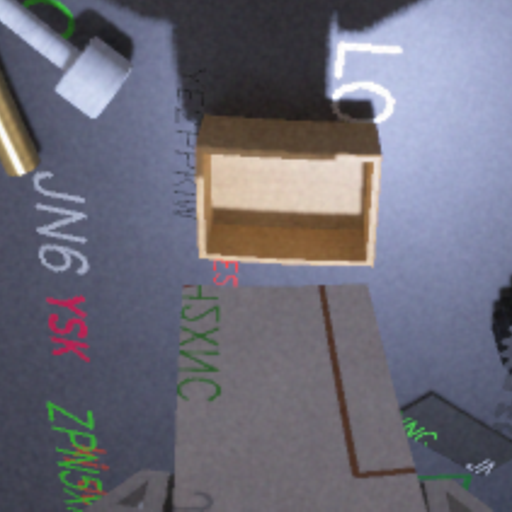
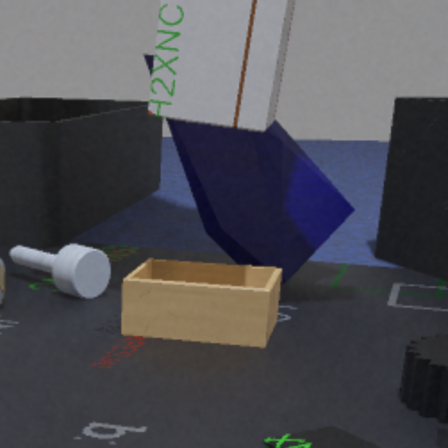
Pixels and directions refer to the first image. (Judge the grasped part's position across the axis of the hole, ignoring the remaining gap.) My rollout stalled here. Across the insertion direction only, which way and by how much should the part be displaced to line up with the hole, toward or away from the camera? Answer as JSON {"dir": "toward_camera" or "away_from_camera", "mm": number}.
{"dir": "away_from_camera", "mm": 1.2}

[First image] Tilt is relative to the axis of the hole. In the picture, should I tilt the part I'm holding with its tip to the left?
No

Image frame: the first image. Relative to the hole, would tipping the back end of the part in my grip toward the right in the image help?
No

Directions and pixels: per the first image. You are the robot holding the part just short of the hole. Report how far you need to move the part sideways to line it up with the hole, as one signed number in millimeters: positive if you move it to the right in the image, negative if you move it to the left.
+1.0 mm

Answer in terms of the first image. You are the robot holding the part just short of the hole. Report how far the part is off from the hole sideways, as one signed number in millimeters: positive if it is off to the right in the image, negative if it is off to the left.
-1.0 mm

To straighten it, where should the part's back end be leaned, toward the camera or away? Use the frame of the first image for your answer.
It should be leaned toward the camera.
